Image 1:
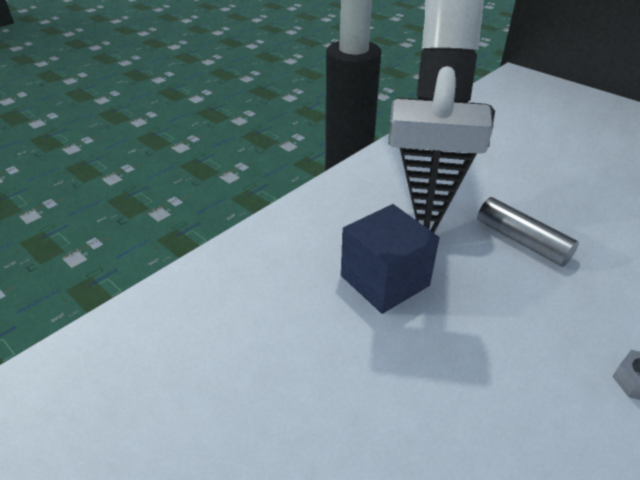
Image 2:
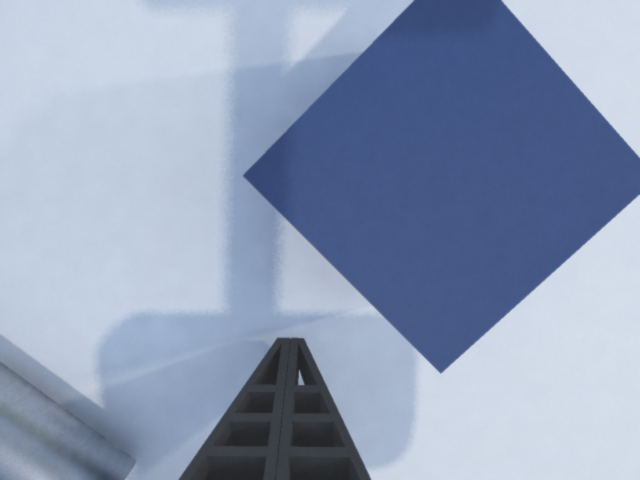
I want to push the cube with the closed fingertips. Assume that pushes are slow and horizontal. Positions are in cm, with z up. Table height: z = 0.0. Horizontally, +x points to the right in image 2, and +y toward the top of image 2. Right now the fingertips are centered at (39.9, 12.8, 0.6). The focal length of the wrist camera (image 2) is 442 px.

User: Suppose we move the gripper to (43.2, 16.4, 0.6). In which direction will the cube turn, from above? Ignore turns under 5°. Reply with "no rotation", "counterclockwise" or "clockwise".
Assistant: counterclockwise

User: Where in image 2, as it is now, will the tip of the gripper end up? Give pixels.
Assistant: (391, 244)
